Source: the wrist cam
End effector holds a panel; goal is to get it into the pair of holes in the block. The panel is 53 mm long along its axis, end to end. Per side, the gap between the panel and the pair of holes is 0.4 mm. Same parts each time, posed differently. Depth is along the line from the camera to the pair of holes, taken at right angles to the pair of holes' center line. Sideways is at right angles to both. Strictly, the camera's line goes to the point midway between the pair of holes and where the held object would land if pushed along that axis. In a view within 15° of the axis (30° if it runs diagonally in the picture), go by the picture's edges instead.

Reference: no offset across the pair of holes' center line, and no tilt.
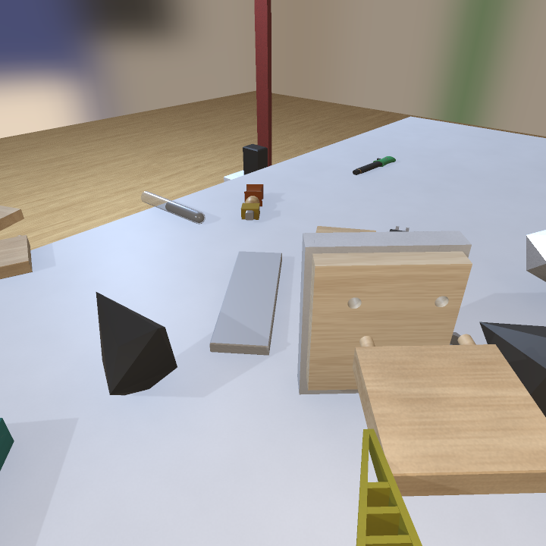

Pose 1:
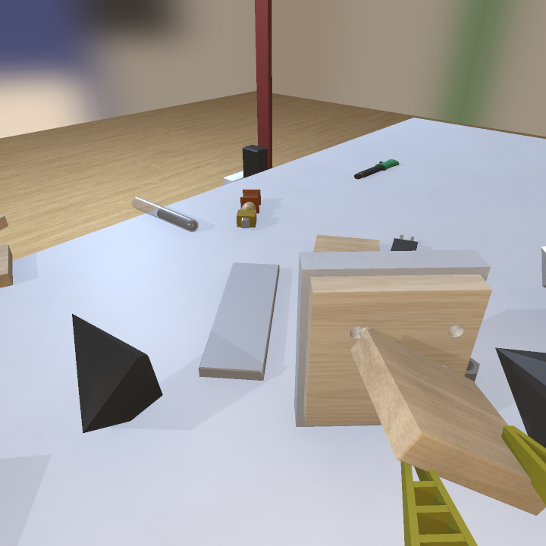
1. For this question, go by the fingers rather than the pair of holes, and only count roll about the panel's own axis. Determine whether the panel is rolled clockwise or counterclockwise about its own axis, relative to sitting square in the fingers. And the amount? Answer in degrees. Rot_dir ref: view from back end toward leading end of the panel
clockwise, 31°
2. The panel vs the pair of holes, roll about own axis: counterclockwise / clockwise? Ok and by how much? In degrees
clockwise, 31°

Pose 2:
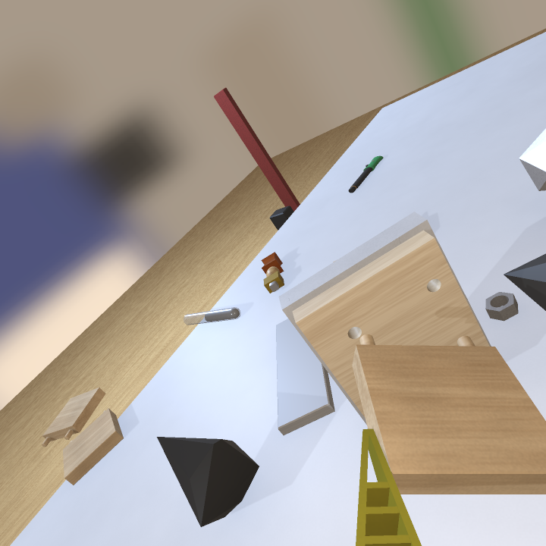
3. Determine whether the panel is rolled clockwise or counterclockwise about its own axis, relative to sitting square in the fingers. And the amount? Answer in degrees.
clockwise, 2°
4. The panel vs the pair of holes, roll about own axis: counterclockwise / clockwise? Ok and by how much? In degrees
clockwise, 35°

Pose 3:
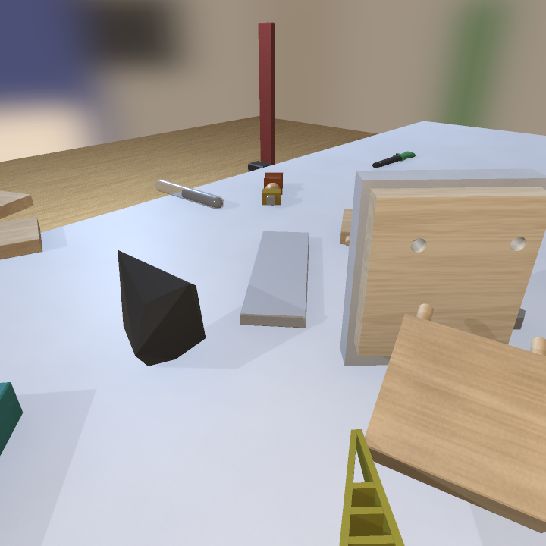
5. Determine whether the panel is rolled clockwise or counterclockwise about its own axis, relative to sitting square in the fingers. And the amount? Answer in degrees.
counterclockwise, 6°
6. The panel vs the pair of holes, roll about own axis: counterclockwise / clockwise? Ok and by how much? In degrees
0°

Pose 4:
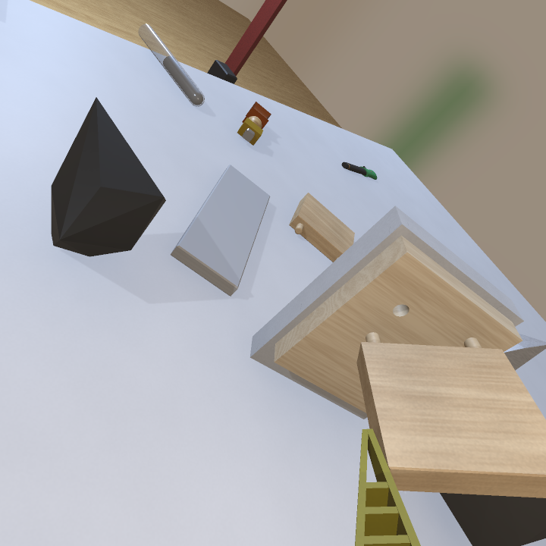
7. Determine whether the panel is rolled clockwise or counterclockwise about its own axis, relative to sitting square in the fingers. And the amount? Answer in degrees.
clockwise, 3°
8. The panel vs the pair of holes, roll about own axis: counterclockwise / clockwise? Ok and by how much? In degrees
counterclockwise, 35°

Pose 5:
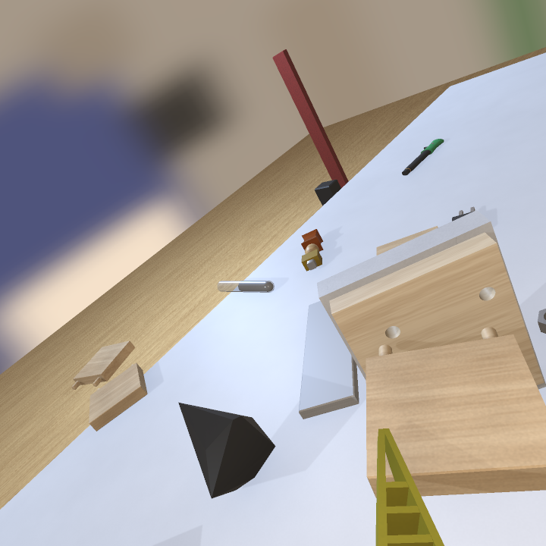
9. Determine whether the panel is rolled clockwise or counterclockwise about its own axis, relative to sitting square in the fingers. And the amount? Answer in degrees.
counterclockwise, 21°
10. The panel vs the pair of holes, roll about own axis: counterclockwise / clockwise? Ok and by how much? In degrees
clockwise, 7°

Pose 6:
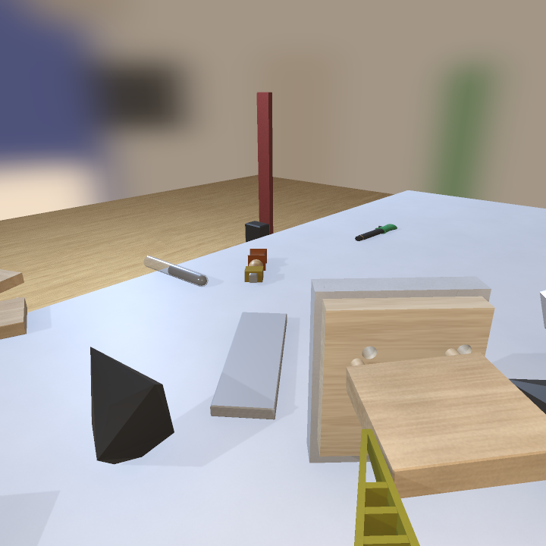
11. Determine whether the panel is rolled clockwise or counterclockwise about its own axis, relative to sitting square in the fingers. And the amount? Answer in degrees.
counterclockwise, 3°
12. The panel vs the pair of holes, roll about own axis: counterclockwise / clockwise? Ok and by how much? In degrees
counterclockwise, 3°
